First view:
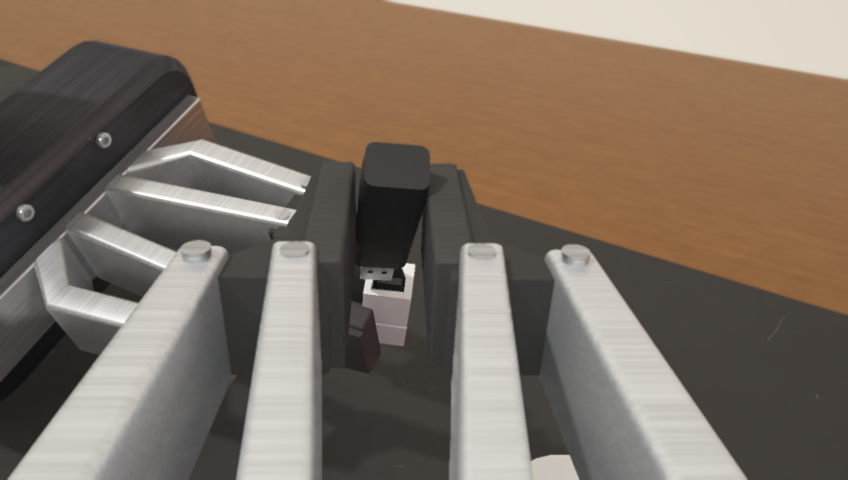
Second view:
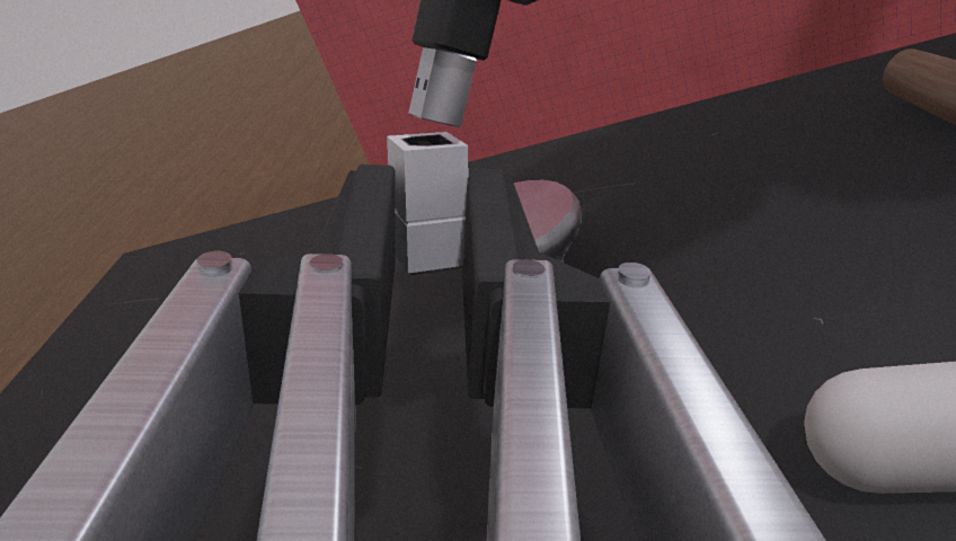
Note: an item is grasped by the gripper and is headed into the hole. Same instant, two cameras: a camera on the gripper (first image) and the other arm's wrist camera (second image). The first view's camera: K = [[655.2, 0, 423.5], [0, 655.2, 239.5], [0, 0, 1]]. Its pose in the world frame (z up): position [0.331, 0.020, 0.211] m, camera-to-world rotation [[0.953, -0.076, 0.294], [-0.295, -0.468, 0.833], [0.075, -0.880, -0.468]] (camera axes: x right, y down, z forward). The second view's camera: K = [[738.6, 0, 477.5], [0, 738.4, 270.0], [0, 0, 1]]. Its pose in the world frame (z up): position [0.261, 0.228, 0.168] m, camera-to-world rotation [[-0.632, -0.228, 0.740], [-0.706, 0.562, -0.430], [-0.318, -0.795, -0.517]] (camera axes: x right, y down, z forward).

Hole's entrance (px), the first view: (389, 278)
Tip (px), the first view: (376, 267)
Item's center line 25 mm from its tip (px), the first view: (384, 226)
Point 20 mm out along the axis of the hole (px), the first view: (395, 229)
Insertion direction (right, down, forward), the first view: [-0.11, 0.65, 0.76]
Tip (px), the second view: (432, 120)
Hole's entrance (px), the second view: (426, 140)
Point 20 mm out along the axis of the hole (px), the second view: (423, 26)
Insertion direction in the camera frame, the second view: [0.00, 0.92, 0.38]
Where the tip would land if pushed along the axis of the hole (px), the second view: (433, 145)
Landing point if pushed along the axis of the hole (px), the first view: (375, 277)
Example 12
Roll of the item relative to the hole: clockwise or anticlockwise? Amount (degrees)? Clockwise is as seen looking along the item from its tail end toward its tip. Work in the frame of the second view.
6.4° anticlockwise
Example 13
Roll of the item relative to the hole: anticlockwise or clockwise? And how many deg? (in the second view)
6.4° anticlockwise
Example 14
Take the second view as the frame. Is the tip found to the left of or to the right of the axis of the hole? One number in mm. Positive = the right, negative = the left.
+1.2
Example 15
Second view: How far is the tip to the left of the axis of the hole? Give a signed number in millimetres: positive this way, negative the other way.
-1.2
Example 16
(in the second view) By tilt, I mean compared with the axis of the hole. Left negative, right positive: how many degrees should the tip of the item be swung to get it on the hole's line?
14.1°
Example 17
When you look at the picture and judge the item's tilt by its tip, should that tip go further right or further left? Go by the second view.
The tip should go further right.
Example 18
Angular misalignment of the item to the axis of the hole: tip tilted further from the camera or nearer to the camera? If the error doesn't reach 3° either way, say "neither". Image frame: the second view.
Nearer
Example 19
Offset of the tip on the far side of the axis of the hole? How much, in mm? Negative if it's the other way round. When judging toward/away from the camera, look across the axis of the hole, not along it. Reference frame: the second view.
-3.7
